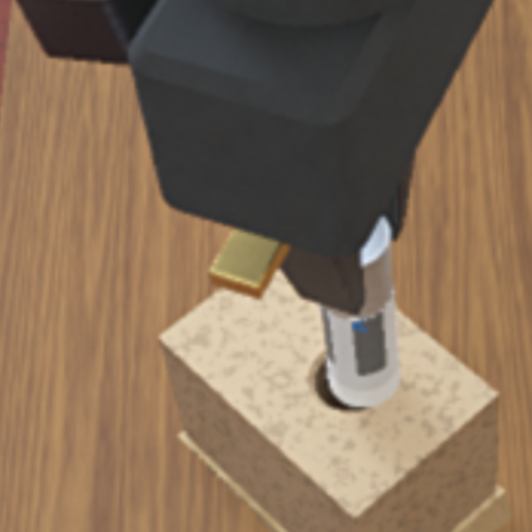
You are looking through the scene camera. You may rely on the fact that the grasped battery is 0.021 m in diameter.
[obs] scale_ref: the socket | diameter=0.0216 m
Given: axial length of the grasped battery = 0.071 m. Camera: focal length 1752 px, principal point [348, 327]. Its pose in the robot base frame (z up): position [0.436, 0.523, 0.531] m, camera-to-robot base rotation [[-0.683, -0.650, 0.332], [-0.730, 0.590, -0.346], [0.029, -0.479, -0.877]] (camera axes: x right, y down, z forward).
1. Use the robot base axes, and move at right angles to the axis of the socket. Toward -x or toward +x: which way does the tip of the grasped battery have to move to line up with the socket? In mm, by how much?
4.6 mm +x
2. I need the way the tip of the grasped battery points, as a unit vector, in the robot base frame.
[-0.14, 0.00, -0.99]
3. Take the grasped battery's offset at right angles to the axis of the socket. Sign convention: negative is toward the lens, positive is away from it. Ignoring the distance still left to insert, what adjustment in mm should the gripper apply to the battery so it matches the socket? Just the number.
2.4
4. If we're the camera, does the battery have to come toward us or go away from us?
away from us
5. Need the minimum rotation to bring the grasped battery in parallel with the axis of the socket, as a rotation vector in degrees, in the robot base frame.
[0, 0, 0]
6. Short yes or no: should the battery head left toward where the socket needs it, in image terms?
Yes
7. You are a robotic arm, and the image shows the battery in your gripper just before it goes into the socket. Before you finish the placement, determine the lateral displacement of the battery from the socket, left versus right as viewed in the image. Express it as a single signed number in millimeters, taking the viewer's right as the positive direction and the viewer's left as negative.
+4.5 mm
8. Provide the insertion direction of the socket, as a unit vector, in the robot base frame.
[-0.14, 0.00, -0.99]
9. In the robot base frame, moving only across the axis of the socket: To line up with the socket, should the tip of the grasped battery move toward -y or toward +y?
+y
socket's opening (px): [349, 377]
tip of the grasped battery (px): [365, 377]
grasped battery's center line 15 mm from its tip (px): [362, 349]
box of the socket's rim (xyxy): [313, 347, 385, 408]
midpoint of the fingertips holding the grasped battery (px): [352, 263]
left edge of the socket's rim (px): [313, 381]
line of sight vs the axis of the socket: 33°
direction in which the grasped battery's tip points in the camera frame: [0.06, 0.56, 0.82]
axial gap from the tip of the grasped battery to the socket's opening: 2.7 mm
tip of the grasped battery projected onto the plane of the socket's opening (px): [365, 382]
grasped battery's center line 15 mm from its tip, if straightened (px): [362, 349]
